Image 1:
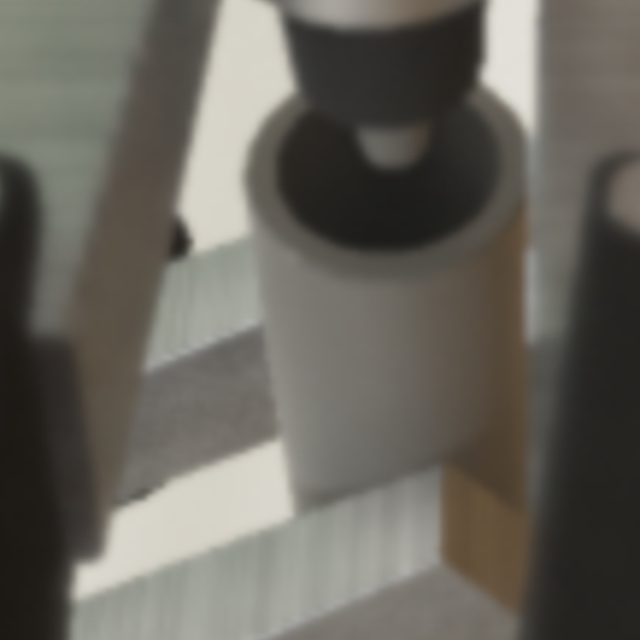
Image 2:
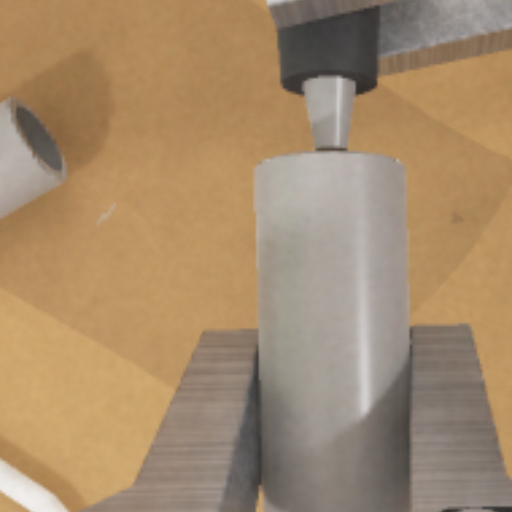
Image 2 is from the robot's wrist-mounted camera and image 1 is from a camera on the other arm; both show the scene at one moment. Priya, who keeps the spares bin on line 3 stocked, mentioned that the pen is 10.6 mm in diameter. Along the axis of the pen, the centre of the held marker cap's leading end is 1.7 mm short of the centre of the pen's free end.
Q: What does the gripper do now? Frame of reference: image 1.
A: It's lined up and straight, so guide it straight on.
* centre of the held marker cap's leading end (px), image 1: (388, 163)
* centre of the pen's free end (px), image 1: (395, 142)
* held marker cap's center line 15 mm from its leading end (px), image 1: (403, 336)
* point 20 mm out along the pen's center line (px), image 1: (414, 371)
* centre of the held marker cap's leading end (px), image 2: (330, 167)
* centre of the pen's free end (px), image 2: (331, 150)
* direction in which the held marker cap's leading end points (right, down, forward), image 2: [-0.02, -1.00, 0.00]
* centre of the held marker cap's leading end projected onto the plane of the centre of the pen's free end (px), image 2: (330, 149)
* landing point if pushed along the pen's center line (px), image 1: (386, 141)
